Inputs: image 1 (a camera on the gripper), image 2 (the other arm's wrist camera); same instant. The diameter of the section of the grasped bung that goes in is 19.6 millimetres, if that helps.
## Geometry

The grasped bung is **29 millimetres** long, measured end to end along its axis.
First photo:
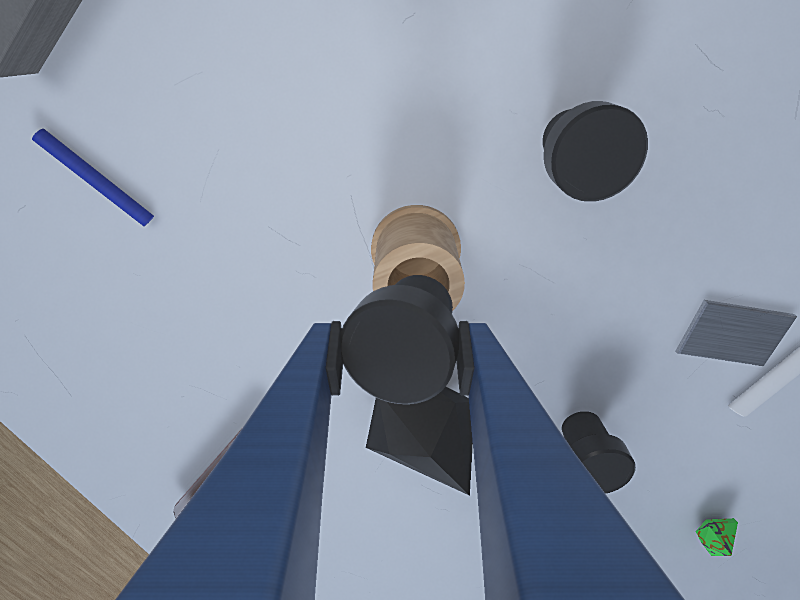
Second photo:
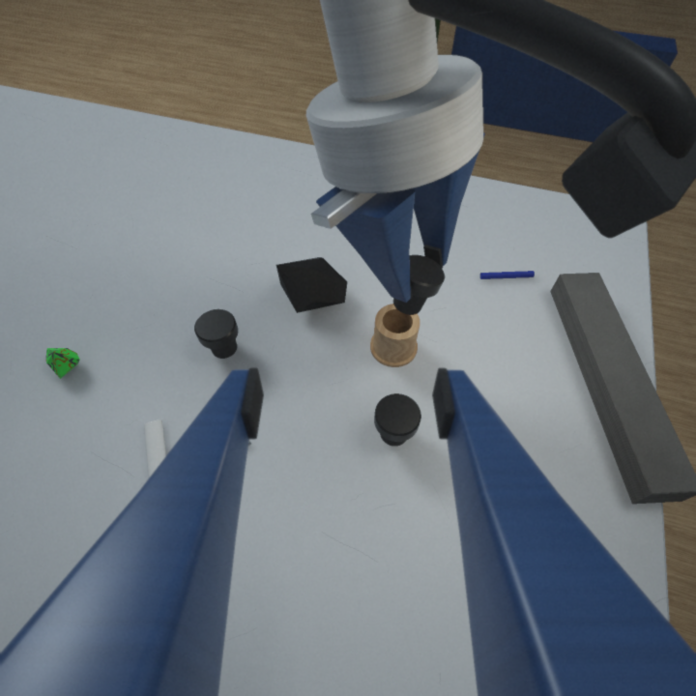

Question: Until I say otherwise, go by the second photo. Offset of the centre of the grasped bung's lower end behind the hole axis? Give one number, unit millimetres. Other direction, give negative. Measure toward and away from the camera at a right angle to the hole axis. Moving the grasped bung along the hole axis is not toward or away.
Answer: -2.1
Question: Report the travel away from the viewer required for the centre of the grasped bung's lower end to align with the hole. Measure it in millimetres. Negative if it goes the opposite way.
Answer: +2.1
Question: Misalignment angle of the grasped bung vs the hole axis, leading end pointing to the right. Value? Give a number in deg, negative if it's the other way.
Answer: -11.3
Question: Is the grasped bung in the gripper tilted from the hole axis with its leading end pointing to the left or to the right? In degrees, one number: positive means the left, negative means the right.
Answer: +11.3
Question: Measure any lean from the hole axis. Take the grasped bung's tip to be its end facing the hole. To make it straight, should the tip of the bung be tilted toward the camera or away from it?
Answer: The tip should be tilted 10.0° away from the camera.
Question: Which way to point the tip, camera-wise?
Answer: Away from the camera.
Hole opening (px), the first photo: [418, 285]
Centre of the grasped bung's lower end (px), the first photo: [420, 305]
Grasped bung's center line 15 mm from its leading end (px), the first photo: [407, 329]
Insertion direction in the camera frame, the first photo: [0.00, -0.49, 0.87]
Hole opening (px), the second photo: [397, 321]
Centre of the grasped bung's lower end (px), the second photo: [407, 304]
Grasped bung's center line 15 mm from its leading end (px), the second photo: [415, 286]
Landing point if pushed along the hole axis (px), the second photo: [403, 324]
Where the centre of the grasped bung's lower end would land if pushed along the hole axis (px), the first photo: [417, 272]
